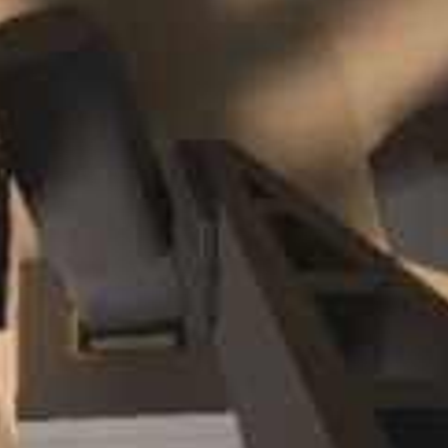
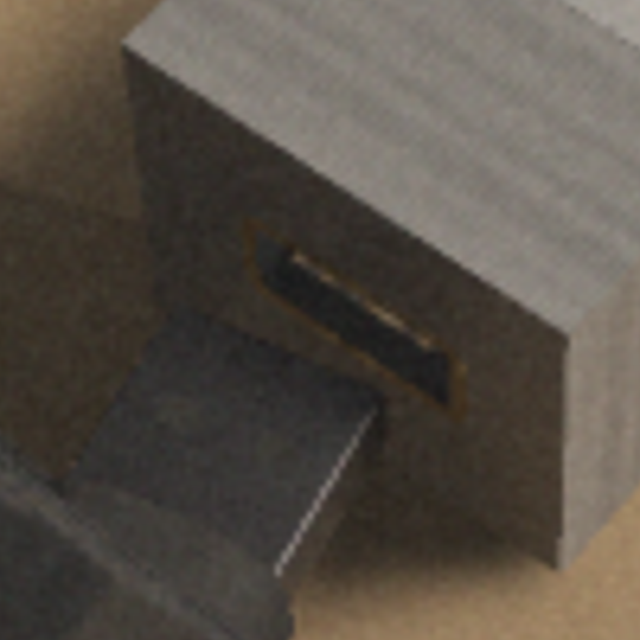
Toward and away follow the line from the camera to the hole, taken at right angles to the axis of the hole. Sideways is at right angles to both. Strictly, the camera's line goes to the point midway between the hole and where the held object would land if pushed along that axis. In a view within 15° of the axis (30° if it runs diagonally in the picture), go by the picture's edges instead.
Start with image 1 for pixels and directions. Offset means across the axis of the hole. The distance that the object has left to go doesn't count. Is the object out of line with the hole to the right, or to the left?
right

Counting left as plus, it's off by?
-0.7 mm

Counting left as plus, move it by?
0.7 mm

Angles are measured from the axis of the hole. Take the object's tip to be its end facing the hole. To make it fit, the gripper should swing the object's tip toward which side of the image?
Left
